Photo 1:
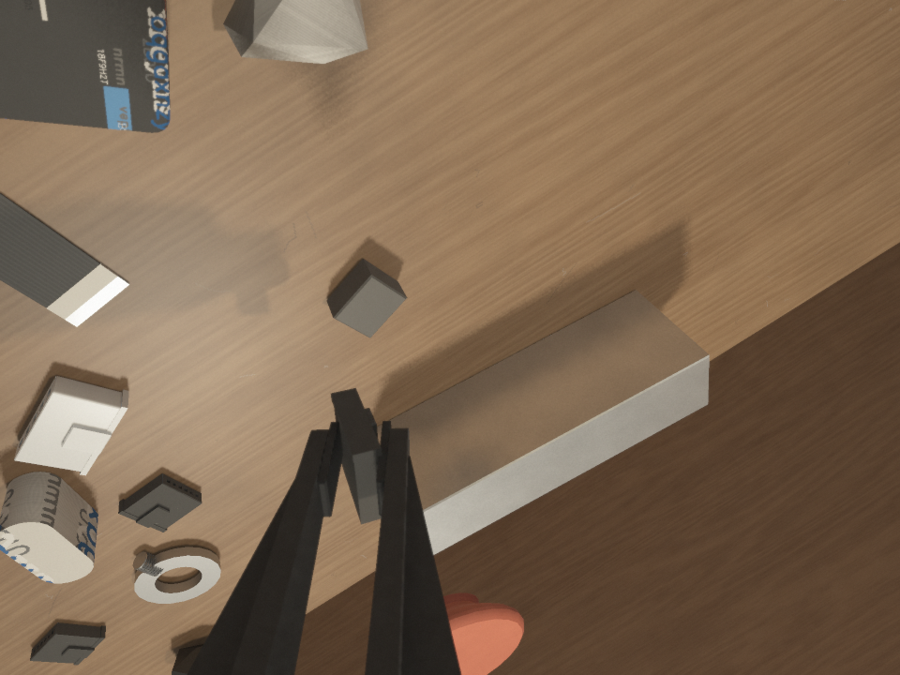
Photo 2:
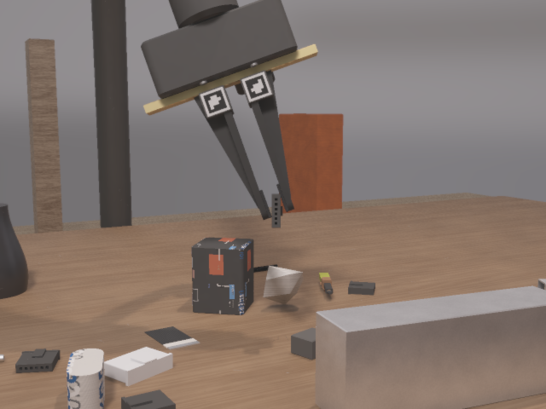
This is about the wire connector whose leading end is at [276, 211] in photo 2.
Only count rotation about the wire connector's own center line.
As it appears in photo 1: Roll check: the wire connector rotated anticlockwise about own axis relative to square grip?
Yes
